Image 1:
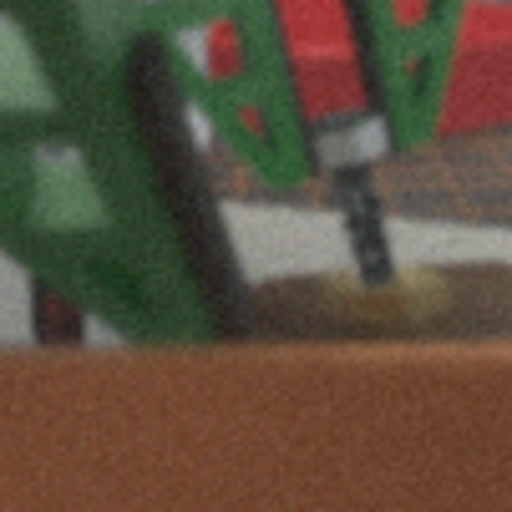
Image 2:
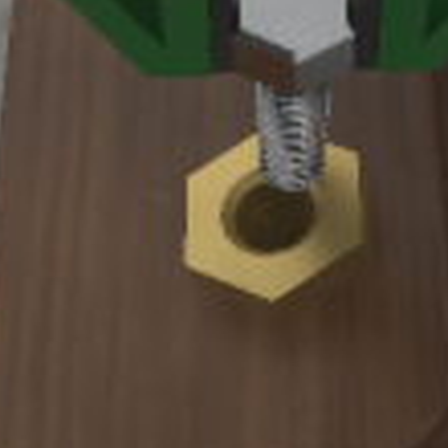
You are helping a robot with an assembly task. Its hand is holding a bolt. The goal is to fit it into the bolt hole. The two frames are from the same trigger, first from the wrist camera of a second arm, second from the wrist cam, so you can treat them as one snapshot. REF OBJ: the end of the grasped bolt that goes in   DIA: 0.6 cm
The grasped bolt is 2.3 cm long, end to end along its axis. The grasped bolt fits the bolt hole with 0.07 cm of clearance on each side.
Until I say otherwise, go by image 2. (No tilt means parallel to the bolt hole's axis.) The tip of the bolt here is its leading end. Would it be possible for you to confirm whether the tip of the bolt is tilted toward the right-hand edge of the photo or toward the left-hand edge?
It is tilted toward the left-hand edge.
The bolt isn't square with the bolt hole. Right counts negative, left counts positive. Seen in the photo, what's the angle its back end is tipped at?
-13.0°
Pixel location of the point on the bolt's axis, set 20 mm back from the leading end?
(292, 27)
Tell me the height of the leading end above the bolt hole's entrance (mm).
0.8 mm
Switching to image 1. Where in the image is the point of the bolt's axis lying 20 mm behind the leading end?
(345, 141)
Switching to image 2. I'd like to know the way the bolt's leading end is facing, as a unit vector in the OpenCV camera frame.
[0.04, 0.58, 0.81]
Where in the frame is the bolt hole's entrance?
(271, 209)
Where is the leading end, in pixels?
(291, 164)
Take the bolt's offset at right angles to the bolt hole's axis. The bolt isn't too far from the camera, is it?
Yes, it is.
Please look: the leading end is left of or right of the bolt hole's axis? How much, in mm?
Right, 3.3 mm
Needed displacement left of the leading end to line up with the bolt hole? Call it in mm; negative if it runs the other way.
+3.3
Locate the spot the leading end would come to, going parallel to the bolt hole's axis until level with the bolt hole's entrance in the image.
(293, 169)
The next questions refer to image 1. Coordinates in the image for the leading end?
(379, 280)
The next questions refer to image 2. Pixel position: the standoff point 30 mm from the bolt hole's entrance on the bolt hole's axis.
(171, 5)
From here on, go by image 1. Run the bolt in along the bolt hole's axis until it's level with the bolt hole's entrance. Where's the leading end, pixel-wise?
(379, 286)
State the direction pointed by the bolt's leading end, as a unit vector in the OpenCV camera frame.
[0.17, 0.91, 0.38]
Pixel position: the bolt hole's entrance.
(383, 278)
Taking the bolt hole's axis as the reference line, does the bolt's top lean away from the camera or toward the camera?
Toward
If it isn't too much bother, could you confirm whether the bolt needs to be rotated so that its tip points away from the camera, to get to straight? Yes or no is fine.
No
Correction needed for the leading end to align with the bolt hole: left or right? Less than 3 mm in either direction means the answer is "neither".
neither
